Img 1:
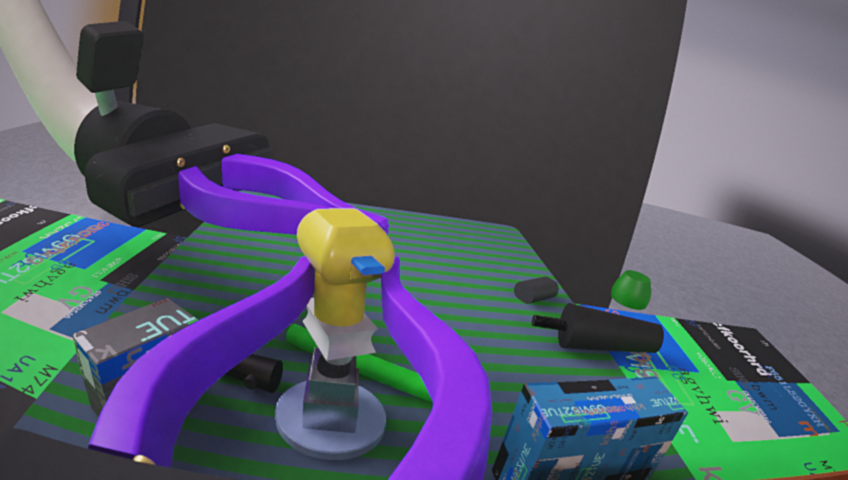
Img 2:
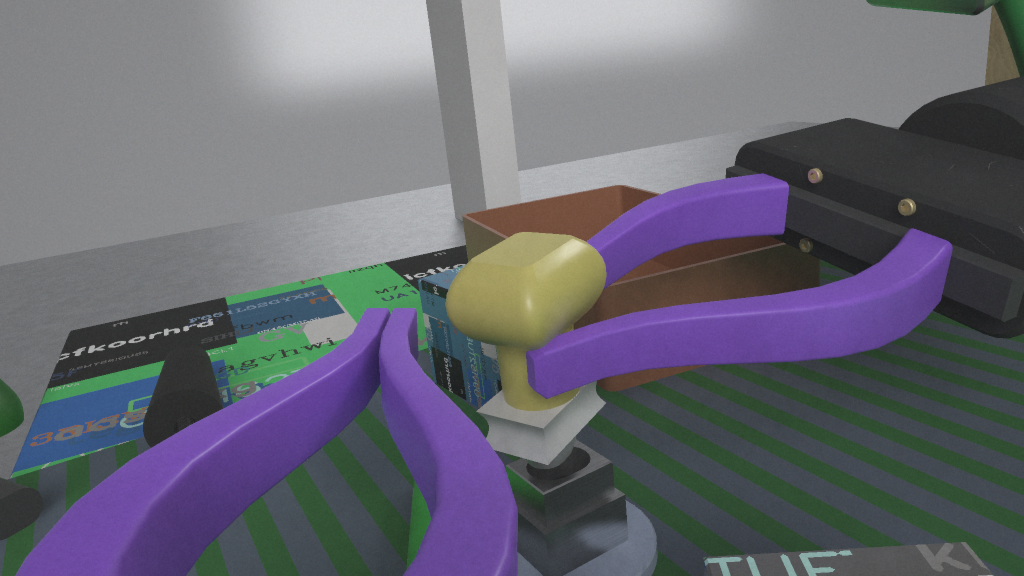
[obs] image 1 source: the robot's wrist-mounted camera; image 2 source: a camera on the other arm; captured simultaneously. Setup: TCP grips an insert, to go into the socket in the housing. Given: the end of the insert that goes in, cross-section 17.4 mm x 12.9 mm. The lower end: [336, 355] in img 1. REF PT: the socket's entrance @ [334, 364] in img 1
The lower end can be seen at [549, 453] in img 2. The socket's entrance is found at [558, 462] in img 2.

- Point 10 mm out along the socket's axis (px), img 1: [335, 345]
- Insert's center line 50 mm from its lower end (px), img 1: [343, 241]
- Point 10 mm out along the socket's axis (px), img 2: [555, 430]
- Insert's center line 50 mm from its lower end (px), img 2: [527, 284]
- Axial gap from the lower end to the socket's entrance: 3 mm
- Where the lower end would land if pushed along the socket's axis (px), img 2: [551, 464]
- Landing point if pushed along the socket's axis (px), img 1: [335, 362]

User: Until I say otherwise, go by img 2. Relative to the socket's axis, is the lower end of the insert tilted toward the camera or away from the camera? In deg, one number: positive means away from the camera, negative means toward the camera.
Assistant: 3

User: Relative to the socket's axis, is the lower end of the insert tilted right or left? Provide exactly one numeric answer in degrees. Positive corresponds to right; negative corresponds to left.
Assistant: 1

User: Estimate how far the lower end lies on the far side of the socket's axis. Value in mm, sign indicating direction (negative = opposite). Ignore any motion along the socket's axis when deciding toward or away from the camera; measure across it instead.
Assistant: -1

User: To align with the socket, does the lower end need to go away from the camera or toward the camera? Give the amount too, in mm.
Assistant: Away, 1 mm

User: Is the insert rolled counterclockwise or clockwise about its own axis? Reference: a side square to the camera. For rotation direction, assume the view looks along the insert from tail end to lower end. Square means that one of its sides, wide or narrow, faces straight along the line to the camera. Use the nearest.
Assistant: Clockwise

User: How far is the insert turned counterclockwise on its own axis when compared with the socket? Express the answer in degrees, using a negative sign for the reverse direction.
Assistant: 23

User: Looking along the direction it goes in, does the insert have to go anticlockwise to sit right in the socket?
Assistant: No

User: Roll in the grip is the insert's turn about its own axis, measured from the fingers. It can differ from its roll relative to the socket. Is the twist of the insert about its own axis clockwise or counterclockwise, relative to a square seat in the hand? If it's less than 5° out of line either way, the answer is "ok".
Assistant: Counterclockwise

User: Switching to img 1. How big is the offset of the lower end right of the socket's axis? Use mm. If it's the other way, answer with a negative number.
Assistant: 1

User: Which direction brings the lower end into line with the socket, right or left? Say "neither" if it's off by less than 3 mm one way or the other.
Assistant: neither
